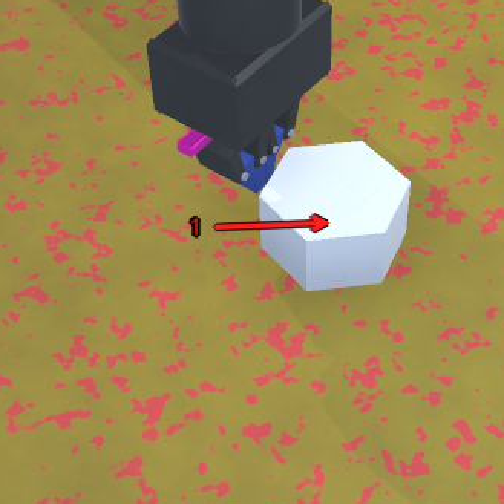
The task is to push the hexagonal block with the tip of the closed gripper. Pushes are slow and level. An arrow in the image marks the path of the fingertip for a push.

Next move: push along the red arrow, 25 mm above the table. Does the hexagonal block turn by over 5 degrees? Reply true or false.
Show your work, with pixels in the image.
The push goes from [216, 227] to [325, 222].
In the image, it goes mostly right.
The center of mass is at [334, 214]. Projected to the push's height, it's at [334, 206].
The push's line passes below the center of mass.
Pushing right, below the center of mass, turns it counterclockwise.
Answer: true
